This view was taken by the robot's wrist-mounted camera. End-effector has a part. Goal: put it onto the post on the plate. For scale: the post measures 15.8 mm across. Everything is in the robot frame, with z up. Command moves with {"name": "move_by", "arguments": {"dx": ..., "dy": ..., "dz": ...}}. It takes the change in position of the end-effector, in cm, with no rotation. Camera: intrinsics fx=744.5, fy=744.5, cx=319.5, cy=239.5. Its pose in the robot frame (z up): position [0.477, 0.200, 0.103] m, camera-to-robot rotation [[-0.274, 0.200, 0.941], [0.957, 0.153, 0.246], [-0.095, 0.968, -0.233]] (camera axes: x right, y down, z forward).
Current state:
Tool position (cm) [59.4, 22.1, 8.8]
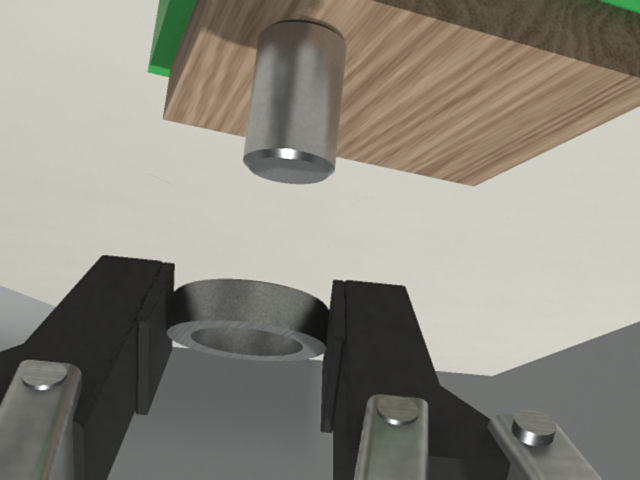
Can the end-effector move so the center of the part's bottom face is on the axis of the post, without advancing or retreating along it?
{"name": "move_by", "arguments": {"dx": 0.2, "dy": 0.4, "dz": 0.0}}
